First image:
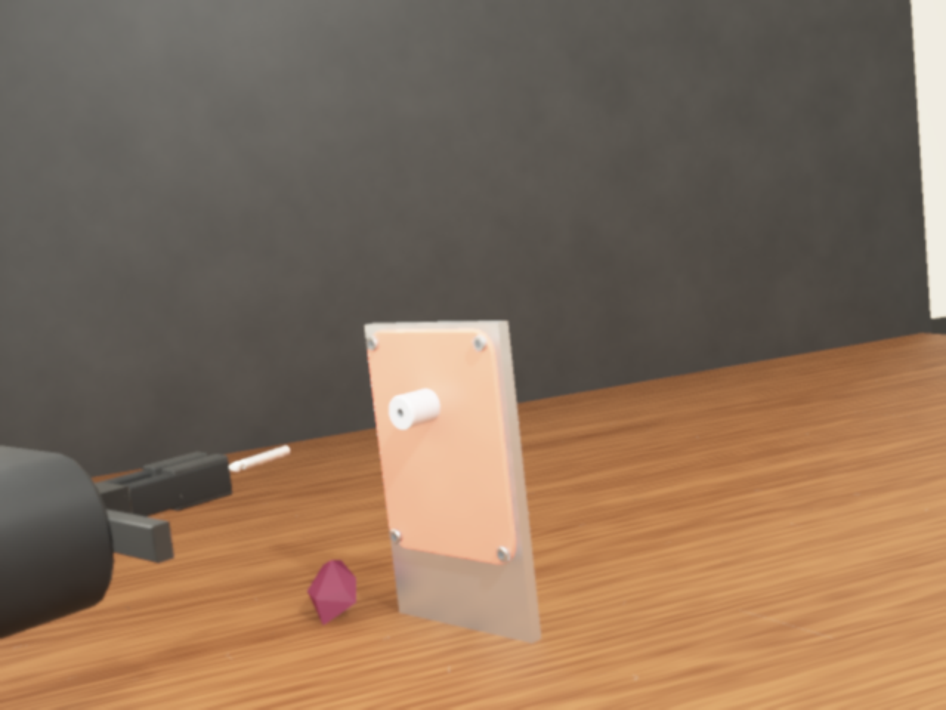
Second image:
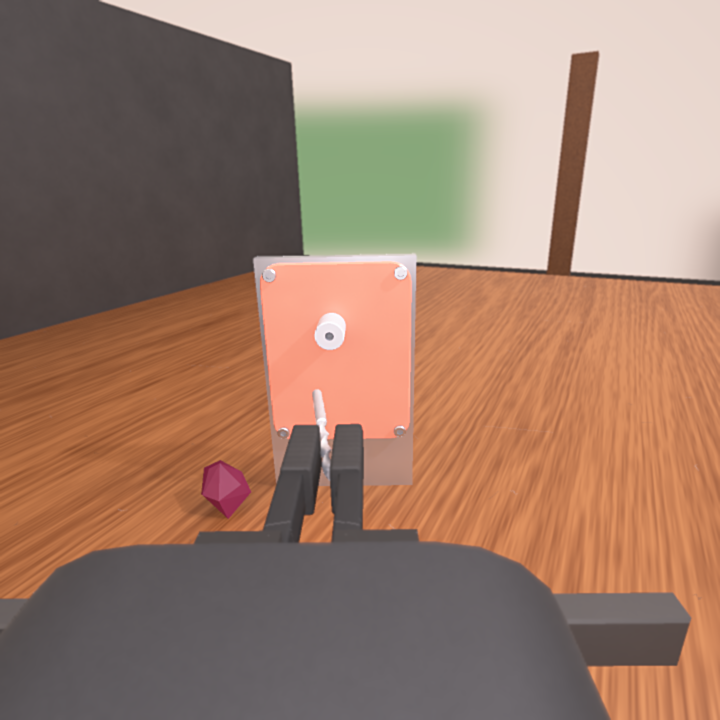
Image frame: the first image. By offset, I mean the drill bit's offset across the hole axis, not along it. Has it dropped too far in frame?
Yes

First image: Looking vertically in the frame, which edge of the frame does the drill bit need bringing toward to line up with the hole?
The top edge

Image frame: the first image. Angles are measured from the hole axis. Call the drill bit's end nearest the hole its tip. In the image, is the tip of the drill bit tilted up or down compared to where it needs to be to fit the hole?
up

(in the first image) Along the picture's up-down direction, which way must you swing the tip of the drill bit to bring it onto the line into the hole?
Downward

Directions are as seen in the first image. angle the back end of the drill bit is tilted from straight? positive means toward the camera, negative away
+10°
